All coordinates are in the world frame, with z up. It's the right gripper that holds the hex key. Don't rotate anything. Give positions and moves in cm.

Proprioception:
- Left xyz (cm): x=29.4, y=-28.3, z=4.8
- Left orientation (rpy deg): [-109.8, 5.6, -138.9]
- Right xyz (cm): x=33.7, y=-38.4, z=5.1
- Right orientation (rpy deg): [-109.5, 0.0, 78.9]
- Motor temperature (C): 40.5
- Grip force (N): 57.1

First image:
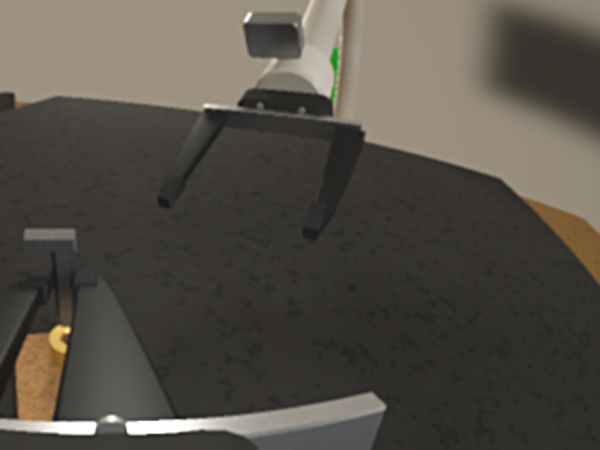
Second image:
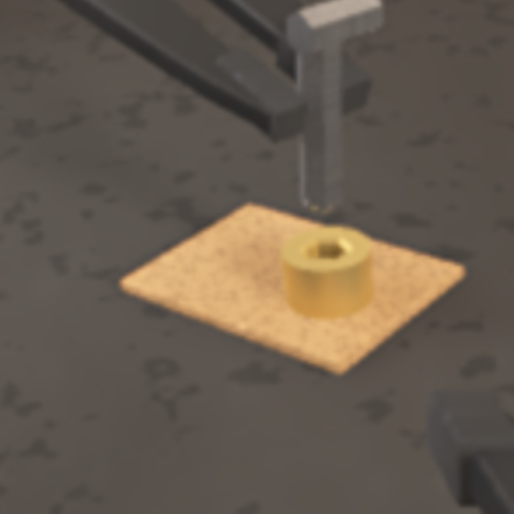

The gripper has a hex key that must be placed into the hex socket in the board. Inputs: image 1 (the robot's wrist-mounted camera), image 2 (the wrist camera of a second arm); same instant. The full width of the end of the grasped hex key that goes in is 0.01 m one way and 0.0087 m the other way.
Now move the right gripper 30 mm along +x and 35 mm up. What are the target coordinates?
x=36.7, y=-38.4, z=8.6
